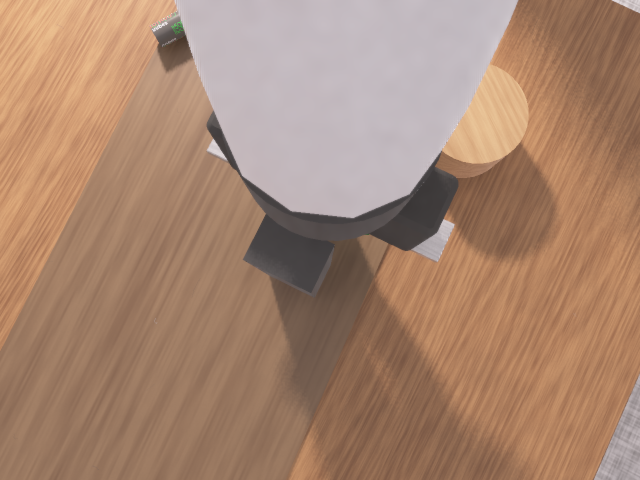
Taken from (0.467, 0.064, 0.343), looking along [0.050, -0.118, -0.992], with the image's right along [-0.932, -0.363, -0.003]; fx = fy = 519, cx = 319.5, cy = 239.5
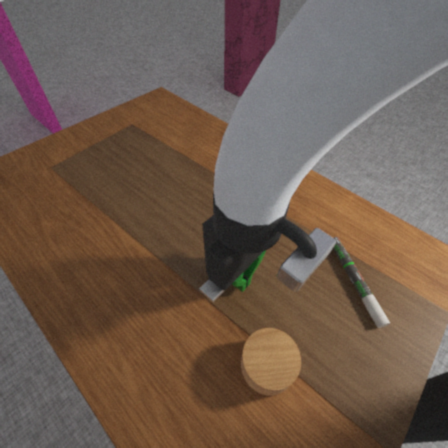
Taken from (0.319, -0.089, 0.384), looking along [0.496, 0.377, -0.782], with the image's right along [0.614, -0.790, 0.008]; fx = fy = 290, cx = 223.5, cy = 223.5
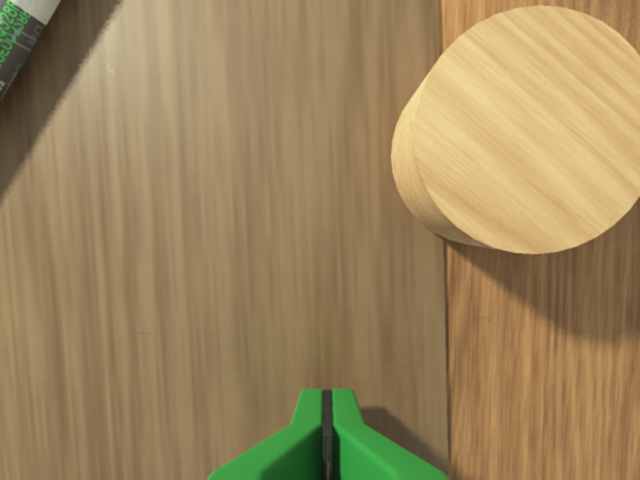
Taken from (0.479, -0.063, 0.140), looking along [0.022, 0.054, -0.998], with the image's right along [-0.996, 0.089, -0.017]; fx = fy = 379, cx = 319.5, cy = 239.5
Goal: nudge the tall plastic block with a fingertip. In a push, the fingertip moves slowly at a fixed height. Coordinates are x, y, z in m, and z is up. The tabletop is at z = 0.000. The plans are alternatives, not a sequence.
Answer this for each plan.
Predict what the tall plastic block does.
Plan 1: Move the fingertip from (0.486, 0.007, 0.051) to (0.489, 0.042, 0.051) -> It starts to tip over.
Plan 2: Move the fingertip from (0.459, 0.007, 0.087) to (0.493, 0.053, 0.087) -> It starts to tip over.
